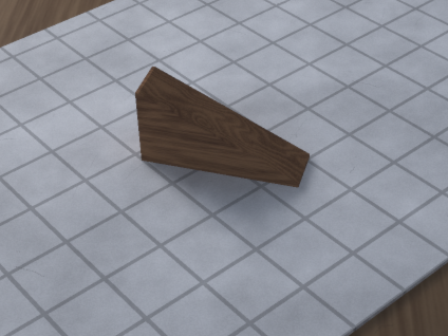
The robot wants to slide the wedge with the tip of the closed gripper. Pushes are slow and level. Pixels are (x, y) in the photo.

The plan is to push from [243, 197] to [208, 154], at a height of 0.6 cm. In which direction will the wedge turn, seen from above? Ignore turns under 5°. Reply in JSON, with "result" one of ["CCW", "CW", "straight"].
{"result": "CCW"}
